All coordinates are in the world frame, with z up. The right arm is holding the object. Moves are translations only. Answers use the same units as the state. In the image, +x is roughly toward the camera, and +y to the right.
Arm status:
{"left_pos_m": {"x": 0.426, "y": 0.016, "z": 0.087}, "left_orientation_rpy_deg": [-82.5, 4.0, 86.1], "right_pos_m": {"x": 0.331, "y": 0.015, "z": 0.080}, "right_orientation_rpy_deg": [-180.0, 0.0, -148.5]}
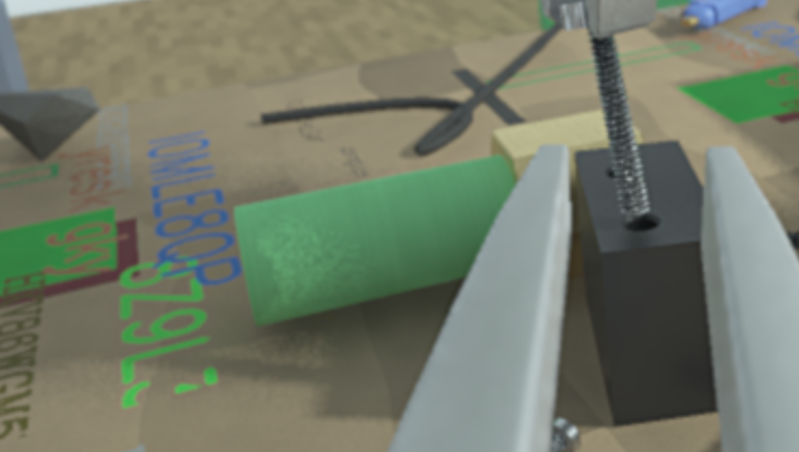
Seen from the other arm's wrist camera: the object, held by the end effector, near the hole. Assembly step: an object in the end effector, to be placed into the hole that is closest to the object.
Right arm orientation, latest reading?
[-180.0, 0.0, -148.5]
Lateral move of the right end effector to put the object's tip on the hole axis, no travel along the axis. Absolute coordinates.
{"x": 0.330, "y": 0.016, "z": 0.080}
